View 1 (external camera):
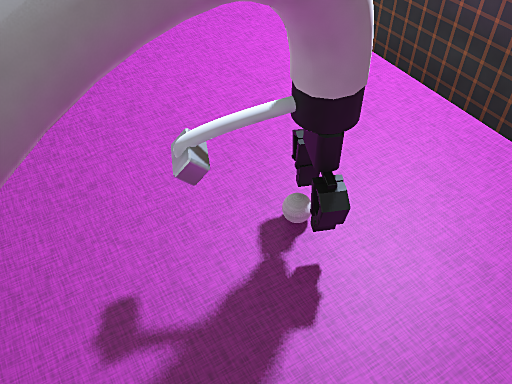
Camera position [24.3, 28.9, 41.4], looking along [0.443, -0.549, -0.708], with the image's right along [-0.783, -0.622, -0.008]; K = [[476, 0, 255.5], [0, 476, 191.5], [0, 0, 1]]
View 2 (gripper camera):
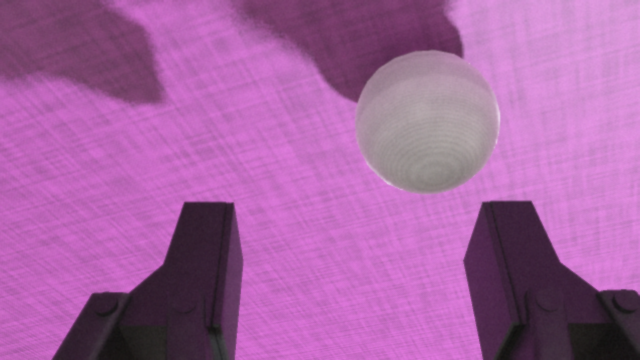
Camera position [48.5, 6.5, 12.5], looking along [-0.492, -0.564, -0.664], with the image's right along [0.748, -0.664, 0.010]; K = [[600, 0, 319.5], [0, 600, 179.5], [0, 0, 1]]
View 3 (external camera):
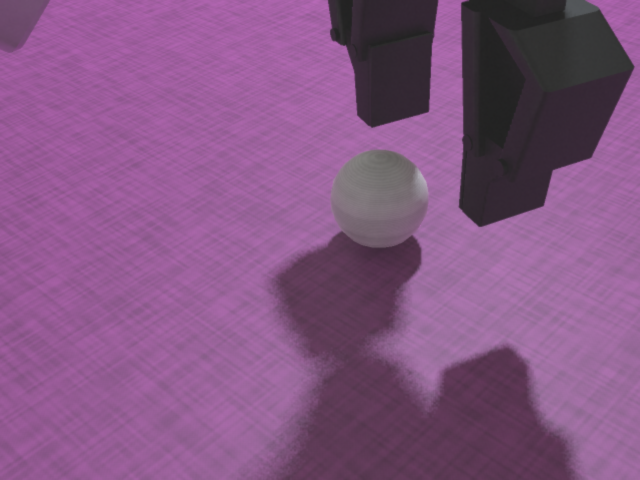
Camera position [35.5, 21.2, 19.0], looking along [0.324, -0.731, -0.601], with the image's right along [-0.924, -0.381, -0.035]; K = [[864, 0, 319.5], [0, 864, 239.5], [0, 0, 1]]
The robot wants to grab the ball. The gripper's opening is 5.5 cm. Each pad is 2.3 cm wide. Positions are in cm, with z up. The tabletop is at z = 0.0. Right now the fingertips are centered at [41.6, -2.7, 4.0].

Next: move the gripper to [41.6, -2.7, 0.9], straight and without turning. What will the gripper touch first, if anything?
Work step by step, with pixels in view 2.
Path of the gripper's tip: [355, 232] to [350, 140]
Height above the table: 4.0 cm to 0.9 cm
After 1.0 cm, a finger hits the ball at [476, 168].
Answer: The ball

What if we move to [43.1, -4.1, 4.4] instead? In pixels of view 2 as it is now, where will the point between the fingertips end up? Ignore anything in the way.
[447, 248]

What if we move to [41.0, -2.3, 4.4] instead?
[328, 250]

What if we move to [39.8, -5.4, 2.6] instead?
[365, 260]

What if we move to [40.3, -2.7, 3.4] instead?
[315, 232]

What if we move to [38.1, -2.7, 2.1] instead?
[257, 227]

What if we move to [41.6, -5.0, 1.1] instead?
[401, 187]
